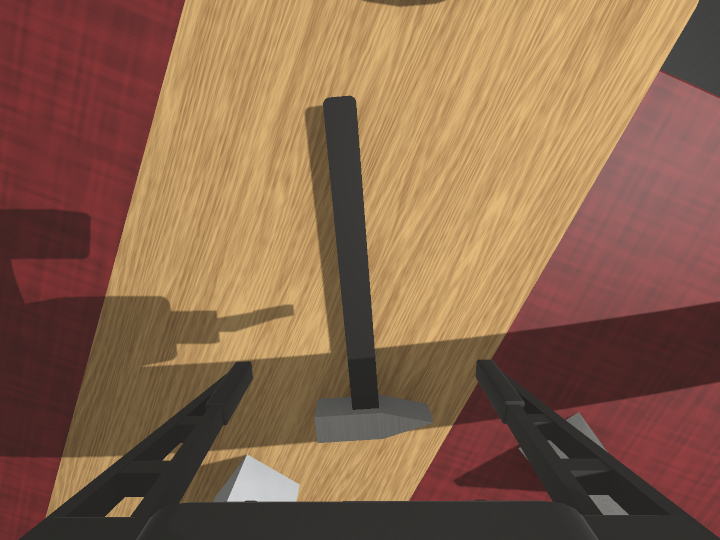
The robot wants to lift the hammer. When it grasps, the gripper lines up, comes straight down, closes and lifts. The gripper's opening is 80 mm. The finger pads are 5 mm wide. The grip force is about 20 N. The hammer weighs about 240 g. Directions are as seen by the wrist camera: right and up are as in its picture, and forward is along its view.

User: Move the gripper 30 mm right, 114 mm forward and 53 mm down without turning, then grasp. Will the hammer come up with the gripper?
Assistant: Yes.

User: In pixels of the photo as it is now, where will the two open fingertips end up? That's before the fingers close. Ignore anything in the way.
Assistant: (347, 397) and (463, 396)

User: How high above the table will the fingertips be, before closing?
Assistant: 12 mm
